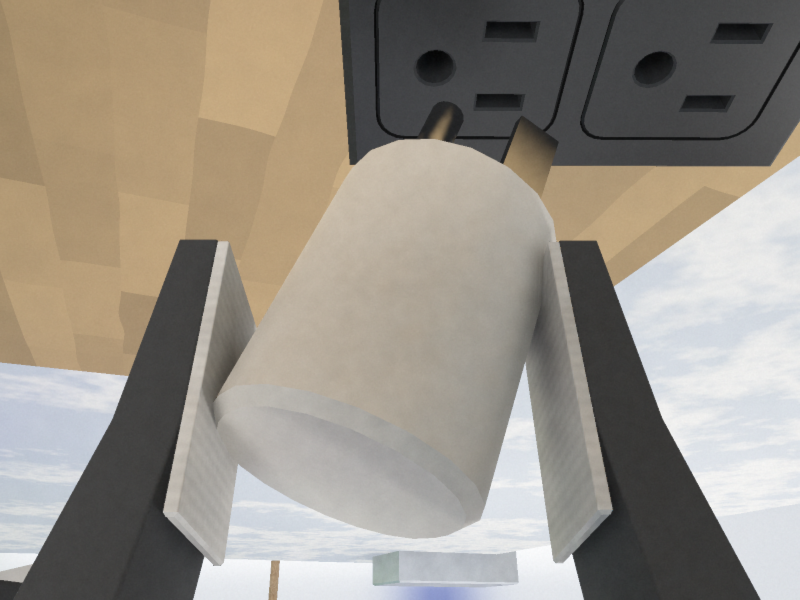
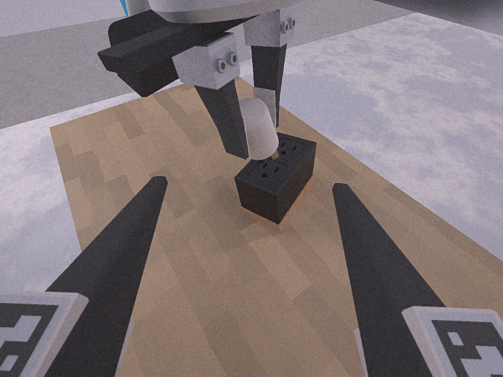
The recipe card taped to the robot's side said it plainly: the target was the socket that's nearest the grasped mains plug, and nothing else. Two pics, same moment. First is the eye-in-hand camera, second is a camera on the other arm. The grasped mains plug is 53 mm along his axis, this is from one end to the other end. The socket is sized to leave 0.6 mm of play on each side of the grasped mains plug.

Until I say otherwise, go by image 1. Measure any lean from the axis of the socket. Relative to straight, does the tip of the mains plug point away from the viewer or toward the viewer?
away
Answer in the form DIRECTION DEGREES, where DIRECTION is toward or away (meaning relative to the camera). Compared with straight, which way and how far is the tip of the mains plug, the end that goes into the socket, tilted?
away 5
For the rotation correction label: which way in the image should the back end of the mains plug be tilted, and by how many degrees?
Right, 20°
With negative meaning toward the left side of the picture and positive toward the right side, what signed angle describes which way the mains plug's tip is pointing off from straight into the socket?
+20°
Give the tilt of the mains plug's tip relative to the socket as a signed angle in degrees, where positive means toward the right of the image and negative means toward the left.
+20°
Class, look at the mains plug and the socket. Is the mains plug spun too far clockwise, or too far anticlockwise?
clockwise
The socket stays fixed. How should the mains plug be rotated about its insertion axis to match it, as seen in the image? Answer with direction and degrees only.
counterclockwise 27 degrees
